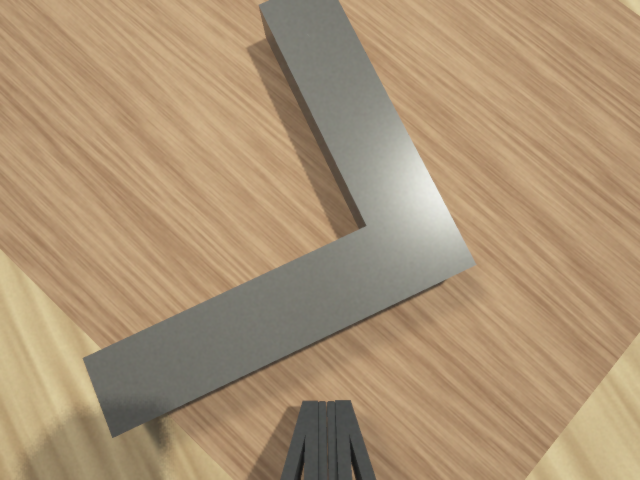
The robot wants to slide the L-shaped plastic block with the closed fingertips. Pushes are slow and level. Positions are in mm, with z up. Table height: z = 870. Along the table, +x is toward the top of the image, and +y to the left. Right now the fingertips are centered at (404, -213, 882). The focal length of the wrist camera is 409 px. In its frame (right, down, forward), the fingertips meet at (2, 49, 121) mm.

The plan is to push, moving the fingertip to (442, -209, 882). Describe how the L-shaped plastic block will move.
It slides along with almost no turn.

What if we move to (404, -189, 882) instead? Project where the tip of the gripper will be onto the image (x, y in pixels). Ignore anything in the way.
(246, 407)
